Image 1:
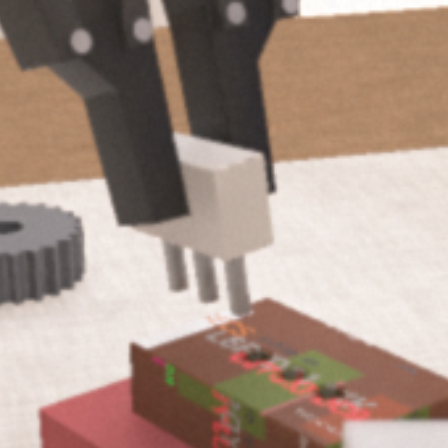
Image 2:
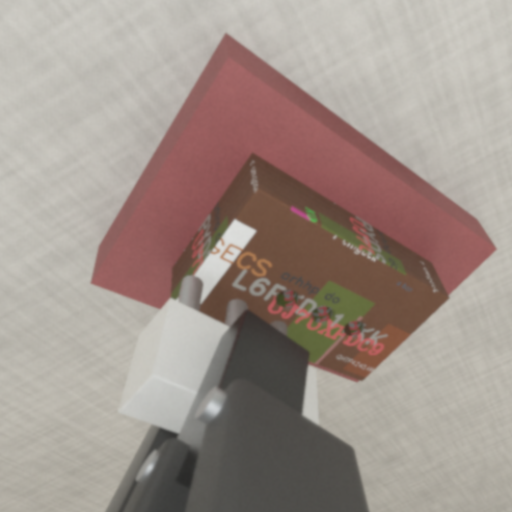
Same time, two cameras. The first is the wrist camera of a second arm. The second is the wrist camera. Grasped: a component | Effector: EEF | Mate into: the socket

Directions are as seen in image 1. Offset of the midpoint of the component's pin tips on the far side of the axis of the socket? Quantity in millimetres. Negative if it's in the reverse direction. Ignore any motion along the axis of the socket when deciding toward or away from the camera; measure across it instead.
19.7

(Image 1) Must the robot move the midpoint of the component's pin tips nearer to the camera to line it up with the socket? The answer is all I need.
yes

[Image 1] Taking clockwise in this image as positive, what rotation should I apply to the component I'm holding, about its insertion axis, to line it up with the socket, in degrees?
-2°

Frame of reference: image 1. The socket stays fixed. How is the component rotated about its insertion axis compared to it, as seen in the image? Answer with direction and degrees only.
clockwise 2 degrees

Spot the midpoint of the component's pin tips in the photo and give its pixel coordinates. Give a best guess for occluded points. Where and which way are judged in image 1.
[209, 299]

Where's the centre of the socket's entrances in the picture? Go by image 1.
[292, 372]

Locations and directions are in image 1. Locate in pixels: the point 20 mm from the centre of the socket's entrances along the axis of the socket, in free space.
[293, 287]

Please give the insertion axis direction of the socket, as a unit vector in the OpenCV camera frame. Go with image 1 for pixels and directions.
[0.03, 0.91, 0.41]

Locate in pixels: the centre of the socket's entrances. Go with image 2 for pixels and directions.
[322, 316]

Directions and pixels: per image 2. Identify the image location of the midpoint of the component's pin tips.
[237, 306]

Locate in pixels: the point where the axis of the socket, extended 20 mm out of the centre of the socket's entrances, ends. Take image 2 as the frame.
[335, 368]

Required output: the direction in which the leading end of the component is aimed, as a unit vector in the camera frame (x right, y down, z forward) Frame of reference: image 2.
[-0.12, -0.70, 0.71]

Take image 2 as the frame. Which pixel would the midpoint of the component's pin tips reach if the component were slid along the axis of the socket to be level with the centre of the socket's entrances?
[235, 283]

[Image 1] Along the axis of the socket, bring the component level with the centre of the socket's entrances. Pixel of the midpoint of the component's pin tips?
[210, 336]

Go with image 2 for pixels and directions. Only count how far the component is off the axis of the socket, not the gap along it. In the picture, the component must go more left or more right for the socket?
More right
